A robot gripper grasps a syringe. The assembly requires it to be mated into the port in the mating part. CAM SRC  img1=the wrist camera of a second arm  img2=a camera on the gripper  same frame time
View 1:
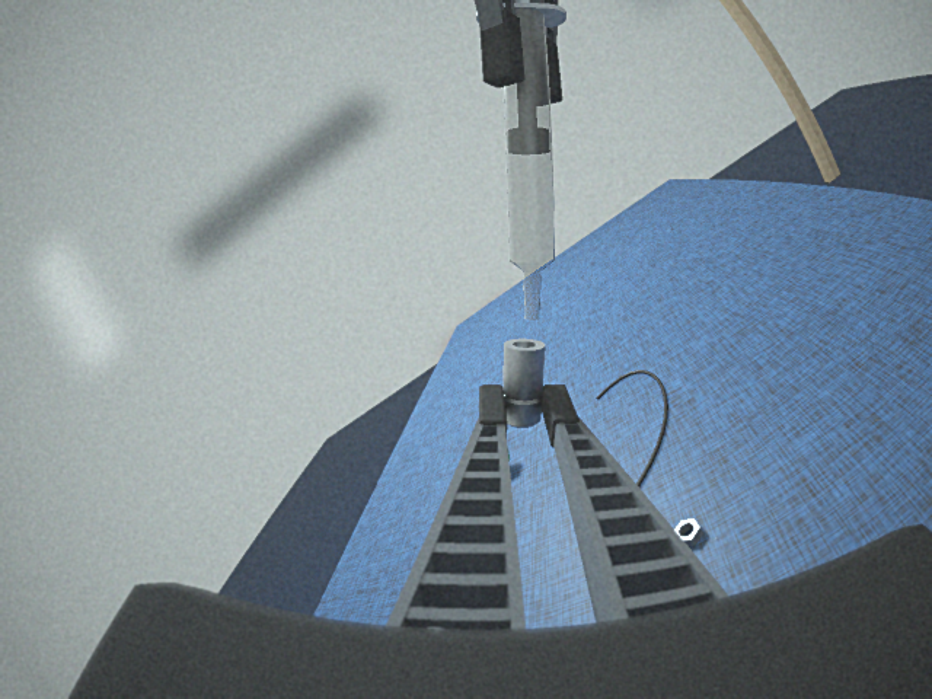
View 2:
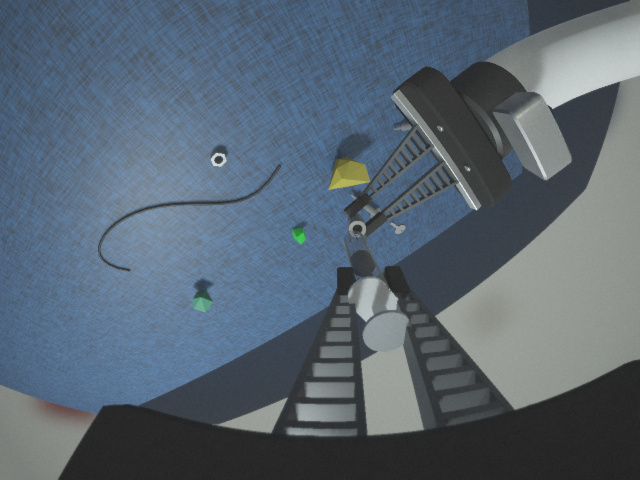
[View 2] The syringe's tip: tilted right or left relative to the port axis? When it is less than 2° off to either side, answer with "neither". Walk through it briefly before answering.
Tip at [351, 232]
50 mm back along its center line: [362, 263]
If it were straight, that would be at [356, 263]
The difference has a component of 5.9 px right
At about 2.12 px/mm, that's 5.9 / 2.12 = 2.8 mm
Its rear end leans asin(2.8 / 50) = 3° that way, so its tip points left
Answer: left
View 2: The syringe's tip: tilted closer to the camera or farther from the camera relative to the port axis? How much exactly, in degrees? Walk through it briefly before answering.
If it were straight, the syringe would be seen about 17° from end-on
It's seen about 18° from end-on
Its rear end leans 18 - 17 = 1° farther from the camera, so its tip points closer to the camera
Answer: closer, 1°
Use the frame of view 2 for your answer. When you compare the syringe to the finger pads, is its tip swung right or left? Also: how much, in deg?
left, 3°
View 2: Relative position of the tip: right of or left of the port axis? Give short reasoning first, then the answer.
Tip at [351, 232], port at [357, 229]
Gap along the axis ≈ 6.6 mm
Pushed straight in, it lands at [350, 230]
Its miss has a component of 6.8 px left
Scale that way ≈ 1.51 px/mm
Offset = 6.8 / 1.51 = 4.5 mm
Answer: left
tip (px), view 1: [532, 318]
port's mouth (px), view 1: [524, 344]
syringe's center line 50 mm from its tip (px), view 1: [528, 139]
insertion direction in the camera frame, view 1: [0.00, 0.96, 0.27]
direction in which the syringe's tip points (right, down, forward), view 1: [0.04, 0.95, 0.31]
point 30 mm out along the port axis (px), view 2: [361, 244]
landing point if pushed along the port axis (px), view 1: [531, 340]
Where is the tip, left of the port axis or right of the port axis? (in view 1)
right
